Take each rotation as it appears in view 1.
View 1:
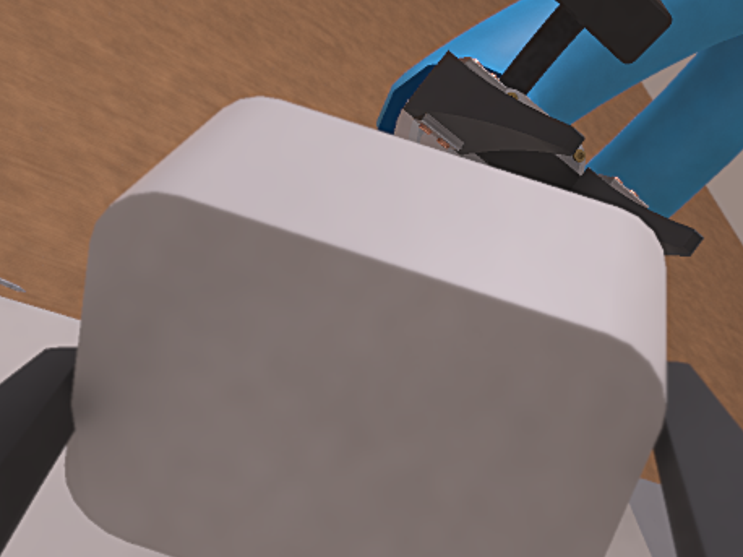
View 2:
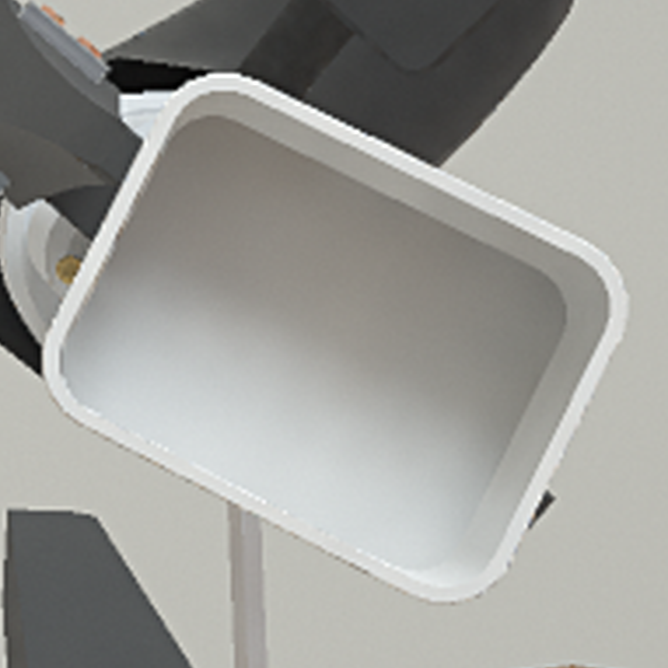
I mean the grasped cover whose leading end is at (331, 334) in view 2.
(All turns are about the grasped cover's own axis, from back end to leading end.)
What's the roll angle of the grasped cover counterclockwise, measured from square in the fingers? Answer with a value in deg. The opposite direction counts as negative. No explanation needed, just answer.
-14
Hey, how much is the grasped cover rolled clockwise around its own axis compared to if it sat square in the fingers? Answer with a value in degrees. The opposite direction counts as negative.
14
